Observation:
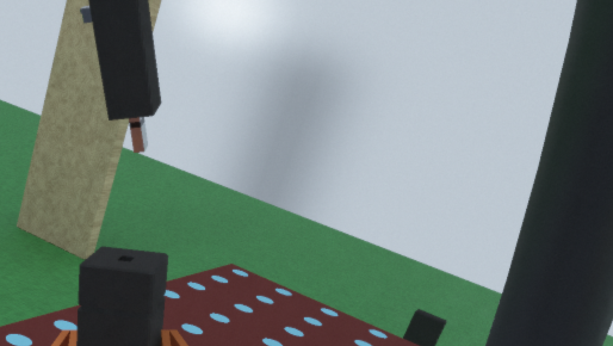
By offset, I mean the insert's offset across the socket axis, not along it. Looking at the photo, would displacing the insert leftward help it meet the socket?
Yes

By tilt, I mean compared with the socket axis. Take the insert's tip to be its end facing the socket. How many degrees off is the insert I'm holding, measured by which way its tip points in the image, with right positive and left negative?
12°

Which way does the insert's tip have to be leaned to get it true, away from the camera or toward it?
Toward

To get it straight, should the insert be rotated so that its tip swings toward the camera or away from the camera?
Toward the camera

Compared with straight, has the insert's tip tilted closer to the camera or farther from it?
Farther from the camera.
